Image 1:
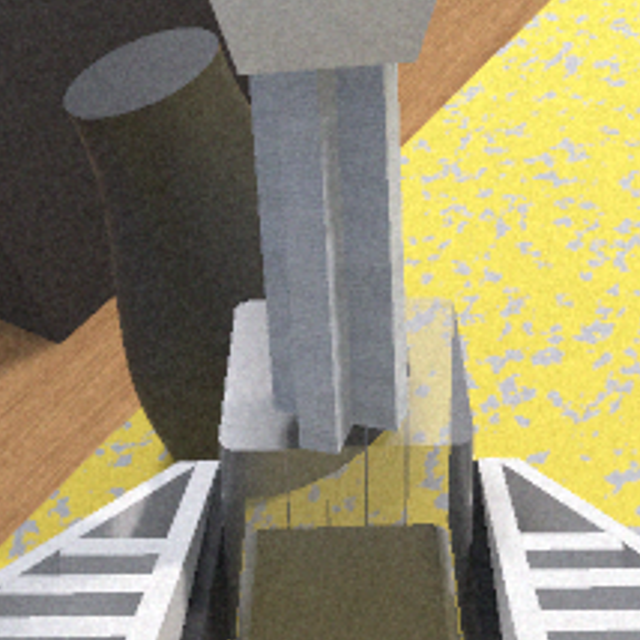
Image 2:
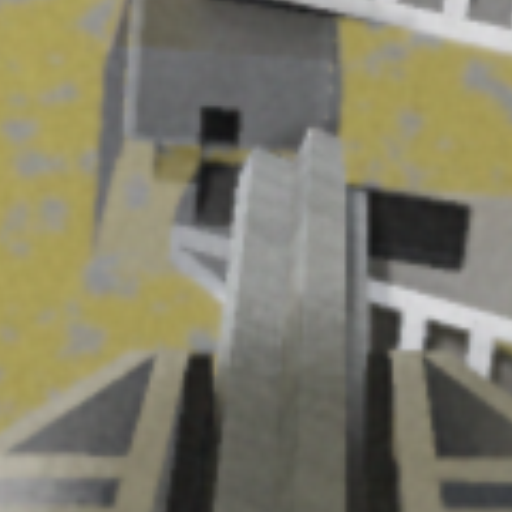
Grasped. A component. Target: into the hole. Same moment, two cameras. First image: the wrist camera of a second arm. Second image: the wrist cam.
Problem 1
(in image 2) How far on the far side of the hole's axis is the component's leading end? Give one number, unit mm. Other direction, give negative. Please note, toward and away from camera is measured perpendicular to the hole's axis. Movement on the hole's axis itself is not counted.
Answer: +0.4
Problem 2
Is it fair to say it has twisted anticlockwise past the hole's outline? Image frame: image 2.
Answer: No
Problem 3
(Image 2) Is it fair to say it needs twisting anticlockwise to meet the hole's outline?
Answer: Yes
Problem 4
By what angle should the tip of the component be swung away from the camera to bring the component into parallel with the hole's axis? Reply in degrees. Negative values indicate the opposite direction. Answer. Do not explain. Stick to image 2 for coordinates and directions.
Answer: +2
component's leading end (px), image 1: (341, 408)
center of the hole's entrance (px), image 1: (346, 366)
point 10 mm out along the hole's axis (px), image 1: (345, 233)
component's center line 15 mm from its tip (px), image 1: (329, 190)
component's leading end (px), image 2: (302, 185)
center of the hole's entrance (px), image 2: (217, 167)
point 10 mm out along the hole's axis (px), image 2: (208, 239)
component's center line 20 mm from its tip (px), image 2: (294, 361)
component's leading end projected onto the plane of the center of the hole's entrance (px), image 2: (302, 178)
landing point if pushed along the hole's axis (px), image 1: (341, 423)
